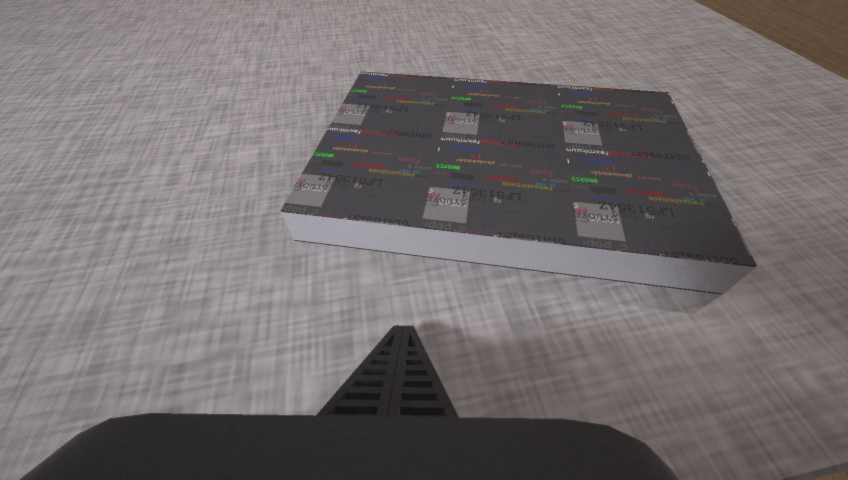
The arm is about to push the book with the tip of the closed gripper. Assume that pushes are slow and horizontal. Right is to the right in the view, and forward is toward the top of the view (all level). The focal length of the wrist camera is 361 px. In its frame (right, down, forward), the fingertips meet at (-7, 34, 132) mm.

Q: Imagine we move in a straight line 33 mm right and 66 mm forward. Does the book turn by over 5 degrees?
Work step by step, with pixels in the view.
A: The push goes from (403, 332) to (476, 203).
In the view, it goes mostly up.
The center of mass is at (501, 158).
The push's line passes through the center of mass.
Pushing up, through the center of mass, slides it with almost no turn.
Answer: No.
